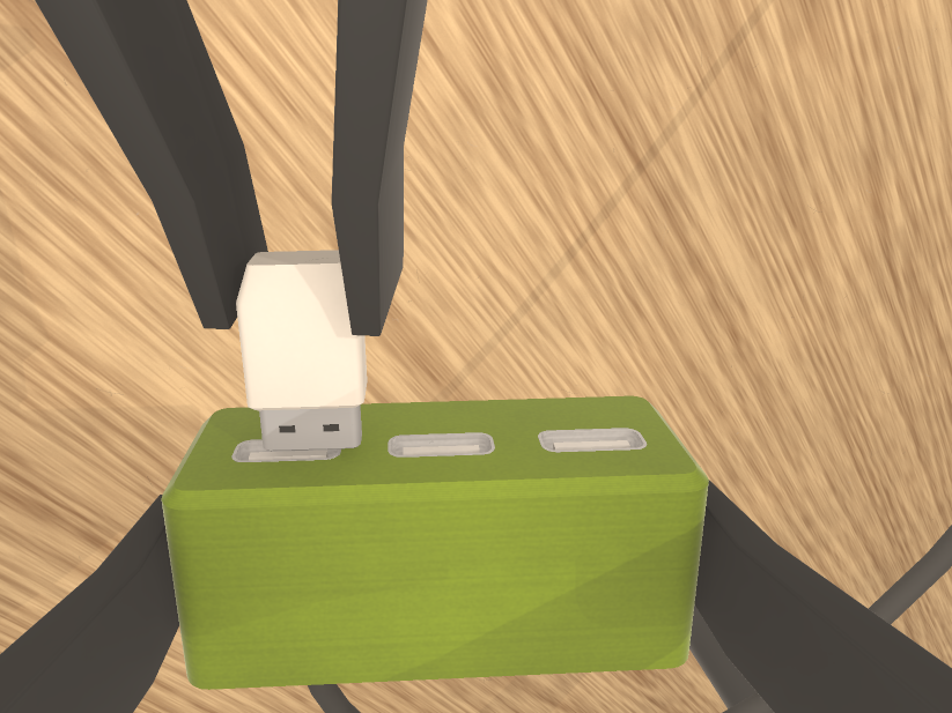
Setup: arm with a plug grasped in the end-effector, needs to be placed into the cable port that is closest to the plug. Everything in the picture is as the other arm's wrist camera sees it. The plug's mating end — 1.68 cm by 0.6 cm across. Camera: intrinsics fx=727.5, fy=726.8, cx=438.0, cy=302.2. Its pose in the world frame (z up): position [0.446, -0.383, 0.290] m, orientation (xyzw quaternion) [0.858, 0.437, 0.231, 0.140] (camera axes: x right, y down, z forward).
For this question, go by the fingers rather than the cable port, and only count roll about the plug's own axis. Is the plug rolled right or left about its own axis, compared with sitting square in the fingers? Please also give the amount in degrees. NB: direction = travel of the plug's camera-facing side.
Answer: Right, 10°
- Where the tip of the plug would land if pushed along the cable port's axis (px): [313, 448]
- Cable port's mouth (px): [288, 449]
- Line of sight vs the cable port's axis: 62°
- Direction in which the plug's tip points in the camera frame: [0.02, 0.95, 0.32]
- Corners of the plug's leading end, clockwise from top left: [268, 434], [362, 431], [360, 448], [261, 452]

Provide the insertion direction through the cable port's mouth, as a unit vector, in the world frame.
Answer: [0.81, -0.56, 0.17]
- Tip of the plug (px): [313, 441]

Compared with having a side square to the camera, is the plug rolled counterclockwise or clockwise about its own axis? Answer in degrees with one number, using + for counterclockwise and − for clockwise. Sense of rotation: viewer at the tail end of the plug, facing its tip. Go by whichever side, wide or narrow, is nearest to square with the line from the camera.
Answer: -10
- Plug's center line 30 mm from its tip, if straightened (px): [301, 275]

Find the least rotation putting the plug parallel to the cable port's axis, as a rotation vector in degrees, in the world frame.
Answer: [0, -1, -1]

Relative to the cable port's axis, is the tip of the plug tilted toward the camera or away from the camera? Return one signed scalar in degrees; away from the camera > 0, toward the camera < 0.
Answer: 1

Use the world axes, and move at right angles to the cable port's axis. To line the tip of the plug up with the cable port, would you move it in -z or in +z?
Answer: -z
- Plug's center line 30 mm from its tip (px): [299, 276]
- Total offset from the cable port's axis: 4 mm
